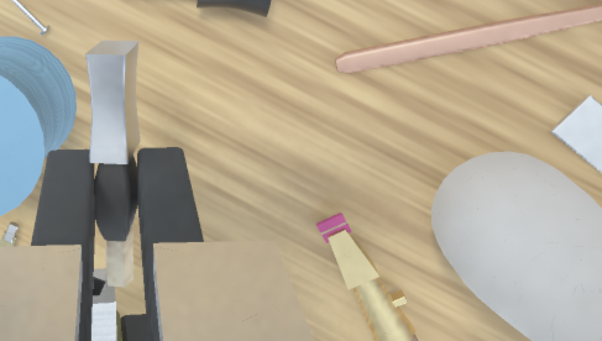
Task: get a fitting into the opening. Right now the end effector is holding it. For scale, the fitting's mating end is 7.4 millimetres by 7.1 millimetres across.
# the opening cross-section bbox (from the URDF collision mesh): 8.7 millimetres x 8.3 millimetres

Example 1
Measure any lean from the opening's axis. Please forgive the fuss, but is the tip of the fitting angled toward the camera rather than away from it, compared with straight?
Yes
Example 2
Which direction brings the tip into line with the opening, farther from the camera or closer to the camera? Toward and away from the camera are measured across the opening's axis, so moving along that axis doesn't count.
closer
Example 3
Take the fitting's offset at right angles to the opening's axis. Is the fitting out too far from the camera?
Yes
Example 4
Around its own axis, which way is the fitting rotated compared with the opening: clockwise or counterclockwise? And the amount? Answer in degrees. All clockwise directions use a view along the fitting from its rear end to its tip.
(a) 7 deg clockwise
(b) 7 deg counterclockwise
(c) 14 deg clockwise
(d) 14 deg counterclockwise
c
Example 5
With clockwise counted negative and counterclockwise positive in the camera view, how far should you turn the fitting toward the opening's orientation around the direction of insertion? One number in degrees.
+14°
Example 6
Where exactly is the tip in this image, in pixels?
(118, 280)
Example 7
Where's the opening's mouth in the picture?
(87, 286)
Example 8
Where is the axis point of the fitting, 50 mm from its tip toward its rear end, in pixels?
(114, 94)
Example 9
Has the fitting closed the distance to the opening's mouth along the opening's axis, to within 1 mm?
yes
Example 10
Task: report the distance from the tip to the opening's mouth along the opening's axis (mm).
0.6 mm
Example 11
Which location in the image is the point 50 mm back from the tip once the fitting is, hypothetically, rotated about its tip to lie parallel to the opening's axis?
(114, 103)
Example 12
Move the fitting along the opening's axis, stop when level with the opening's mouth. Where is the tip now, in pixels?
(118, 282)
